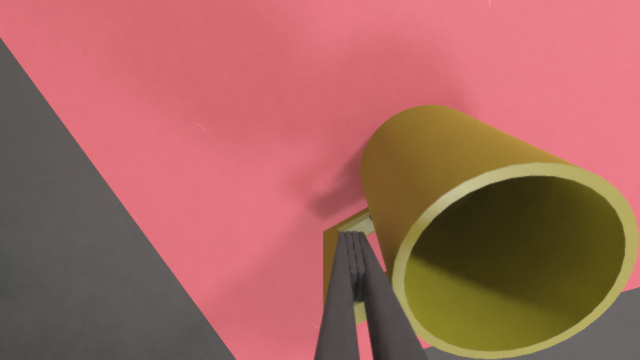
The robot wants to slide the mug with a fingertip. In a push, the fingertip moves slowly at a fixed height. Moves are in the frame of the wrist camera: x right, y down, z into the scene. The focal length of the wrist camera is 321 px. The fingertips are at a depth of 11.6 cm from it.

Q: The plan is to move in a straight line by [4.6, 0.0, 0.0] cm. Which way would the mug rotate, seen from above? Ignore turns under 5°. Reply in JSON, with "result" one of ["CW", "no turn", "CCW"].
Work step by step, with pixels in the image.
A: The push goes from [350, 244] to [478, 245].
In the image, it goes mostly right.
The center of mass is at [435, 206]. Projected to the push's height, it's at [463, 245].
The push's line passes through the center of mass.
Pushing right, through the center of mass, slides it with almost no turn.
Answer: {"result": "no turn"}

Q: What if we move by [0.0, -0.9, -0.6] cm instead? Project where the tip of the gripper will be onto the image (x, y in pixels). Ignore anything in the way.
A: [352, 220]

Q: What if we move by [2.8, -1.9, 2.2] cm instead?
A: [411, 189]
